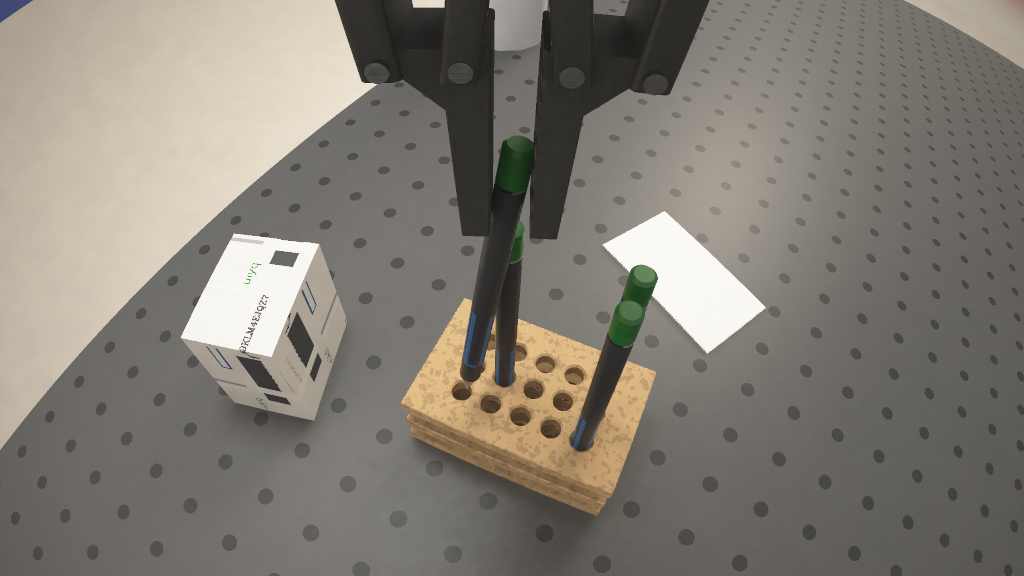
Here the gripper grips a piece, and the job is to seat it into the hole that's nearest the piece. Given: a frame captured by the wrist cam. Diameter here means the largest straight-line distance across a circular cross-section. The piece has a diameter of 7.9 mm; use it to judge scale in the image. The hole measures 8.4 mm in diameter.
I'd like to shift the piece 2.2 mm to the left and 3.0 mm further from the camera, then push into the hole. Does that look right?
Not yet. Tilt the piece's rear end 7° to the left, pivoting on its lower end. Then make that move, and push it straight in.
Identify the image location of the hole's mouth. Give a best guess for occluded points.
[461, 390]
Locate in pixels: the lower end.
[466, 388]
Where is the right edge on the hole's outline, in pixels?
[471, 389]
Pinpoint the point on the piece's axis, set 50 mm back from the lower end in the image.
[481, 320]
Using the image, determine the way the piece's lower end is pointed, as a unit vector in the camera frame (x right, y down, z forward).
[-0.16, 0.58, 0.80]
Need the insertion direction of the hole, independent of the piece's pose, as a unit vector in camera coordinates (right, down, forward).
[-0.03, 0.59, 0.81]
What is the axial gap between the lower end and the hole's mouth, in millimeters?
7.9 mm
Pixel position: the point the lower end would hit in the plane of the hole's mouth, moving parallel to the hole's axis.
[467, 396]
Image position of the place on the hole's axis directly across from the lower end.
[460, 382]
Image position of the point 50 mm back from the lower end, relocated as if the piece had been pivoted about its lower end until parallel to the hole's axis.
[461, 319]
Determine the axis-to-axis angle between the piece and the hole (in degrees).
8°
